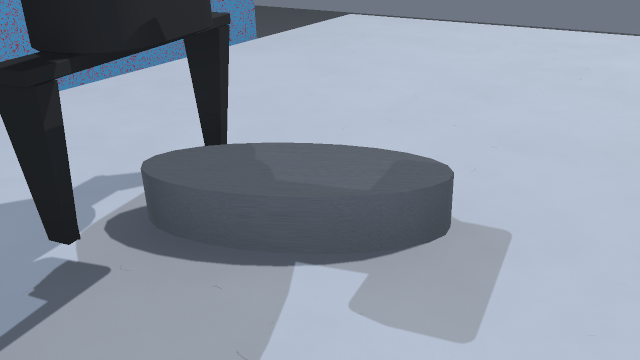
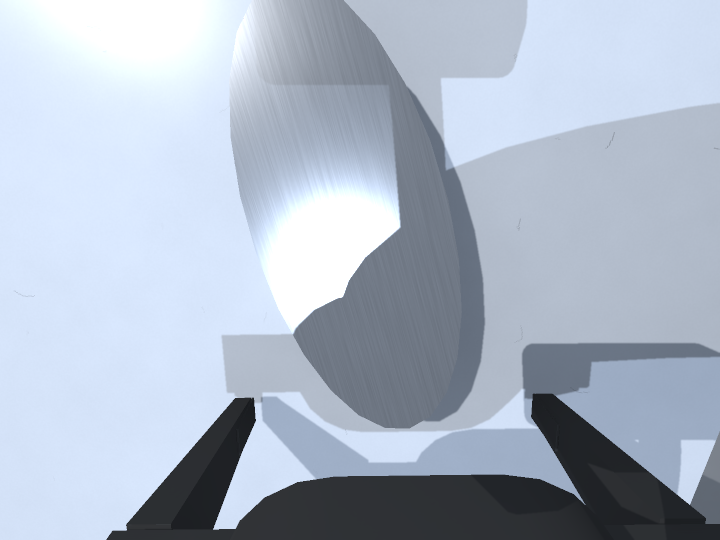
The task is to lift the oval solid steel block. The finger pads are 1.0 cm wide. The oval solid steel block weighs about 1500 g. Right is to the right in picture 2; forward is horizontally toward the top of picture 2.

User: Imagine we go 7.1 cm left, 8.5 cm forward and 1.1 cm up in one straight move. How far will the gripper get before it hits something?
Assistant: About 5.2 cm
